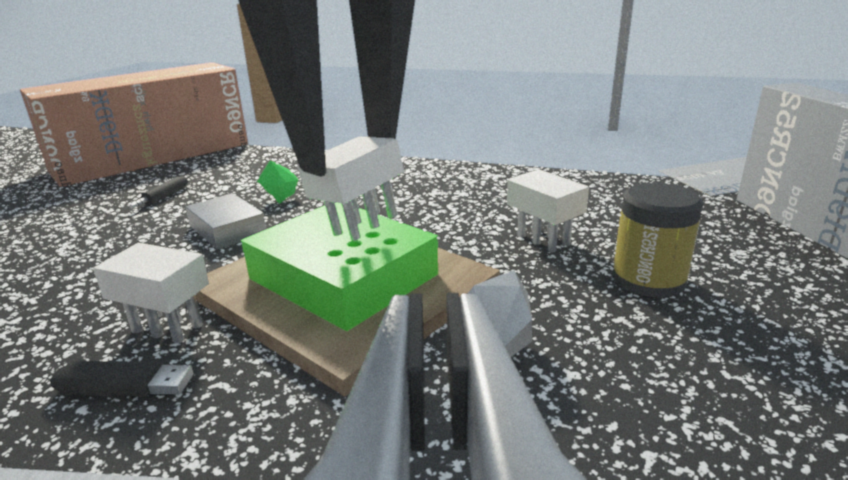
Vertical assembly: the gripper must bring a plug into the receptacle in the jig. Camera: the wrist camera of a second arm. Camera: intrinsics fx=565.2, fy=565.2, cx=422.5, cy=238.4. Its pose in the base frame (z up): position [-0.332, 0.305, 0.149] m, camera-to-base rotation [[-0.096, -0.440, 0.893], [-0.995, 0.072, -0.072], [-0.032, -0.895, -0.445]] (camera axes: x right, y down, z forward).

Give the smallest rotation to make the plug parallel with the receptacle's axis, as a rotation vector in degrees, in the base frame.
[9, -2, 0]
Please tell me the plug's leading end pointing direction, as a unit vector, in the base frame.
[-0.03, -0.15, -0.99]
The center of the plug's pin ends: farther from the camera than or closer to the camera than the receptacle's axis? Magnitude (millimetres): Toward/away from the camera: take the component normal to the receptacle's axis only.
farther, 0.1 mm
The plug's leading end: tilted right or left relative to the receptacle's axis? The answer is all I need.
right
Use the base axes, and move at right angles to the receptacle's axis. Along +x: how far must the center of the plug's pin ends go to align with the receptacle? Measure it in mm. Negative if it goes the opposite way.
-0.2
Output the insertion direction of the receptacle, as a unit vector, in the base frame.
[0.00, 0.00, -1.00]
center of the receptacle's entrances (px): (363, 247)
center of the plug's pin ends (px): (366, 224)
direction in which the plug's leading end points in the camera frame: [0.18, 0.89, 0.42]
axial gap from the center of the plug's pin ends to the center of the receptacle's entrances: 11.3 mm
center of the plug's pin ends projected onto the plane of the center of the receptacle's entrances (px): (367, 246)
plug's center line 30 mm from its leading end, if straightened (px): (360, 162)
